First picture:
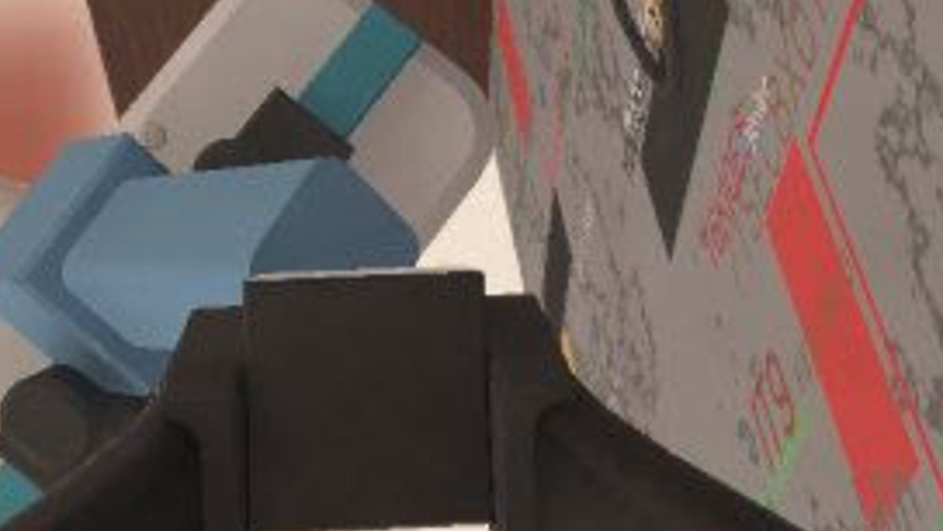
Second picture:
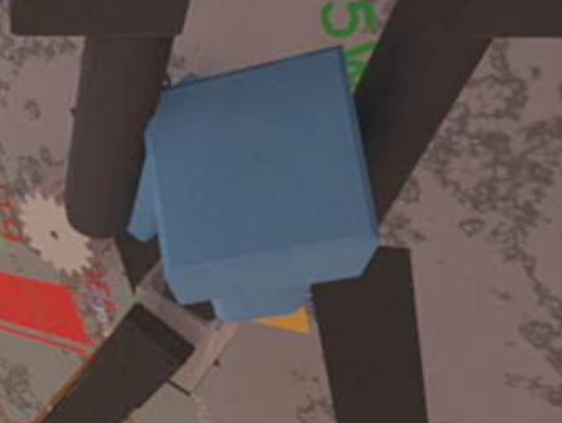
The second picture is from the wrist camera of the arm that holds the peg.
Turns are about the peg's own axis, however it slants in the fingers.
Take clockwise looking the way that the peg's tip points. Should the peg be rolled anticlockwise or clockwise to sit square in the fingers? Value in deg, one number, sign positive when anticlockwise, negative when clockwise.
-5

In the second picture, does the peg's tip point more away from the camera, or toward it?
Away

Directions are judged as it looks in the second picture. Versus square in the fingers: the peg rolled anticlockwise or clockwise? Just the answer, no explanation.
Anticlockwise

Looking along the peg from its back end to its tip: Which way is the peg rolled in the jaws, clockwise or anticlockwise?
Anticlockwise

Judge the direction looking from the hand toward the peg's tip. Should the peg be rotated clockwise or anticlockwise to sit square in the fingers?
Clockwise
